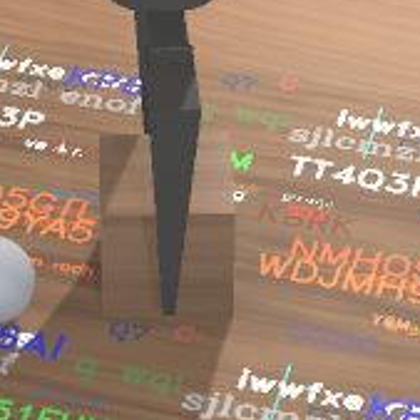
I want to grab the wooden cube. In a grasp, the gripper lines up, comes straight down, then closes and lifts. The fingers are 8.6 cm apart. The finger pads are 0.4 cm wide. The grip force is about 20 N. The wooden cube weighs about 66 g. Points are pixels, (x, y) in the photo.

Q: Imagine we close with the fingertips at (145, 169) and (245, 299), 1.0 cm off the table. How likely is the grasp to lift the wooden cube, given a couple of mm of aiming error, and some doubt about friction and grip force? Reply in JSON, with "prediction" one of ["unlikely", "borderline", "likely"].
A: {"prediction": "borderline"}
